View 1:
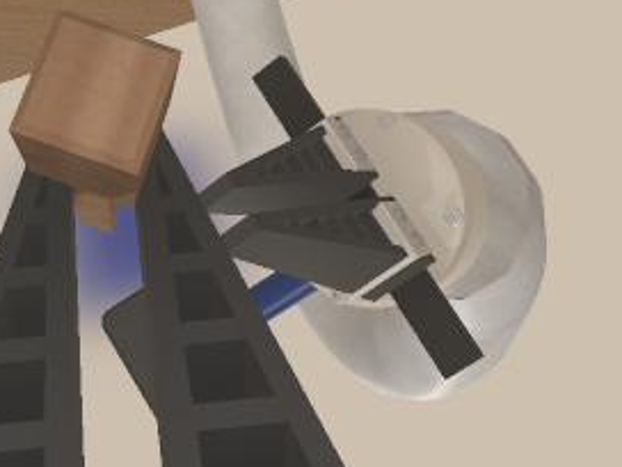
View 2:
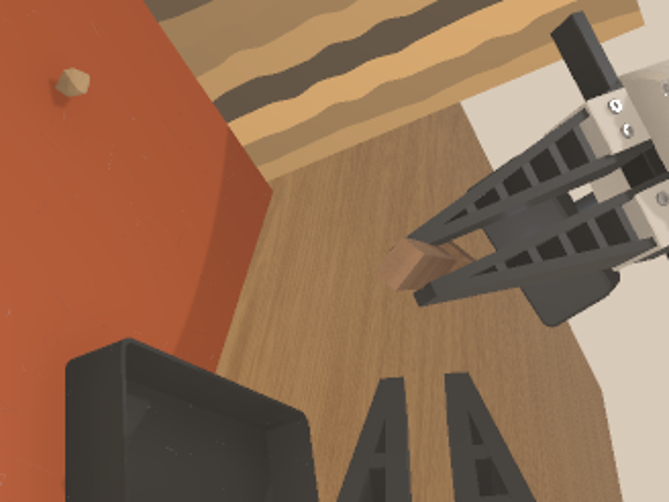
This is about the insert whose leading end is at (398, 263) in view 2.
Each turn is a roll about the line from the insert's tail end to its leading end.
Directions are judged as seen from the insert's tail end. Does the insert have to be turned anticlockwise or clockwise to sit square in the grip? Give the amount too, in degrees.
24 degrees anticlockwise

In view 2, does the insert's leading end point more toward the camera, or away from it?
Toward

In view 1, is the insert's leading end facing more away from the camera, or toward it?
Away
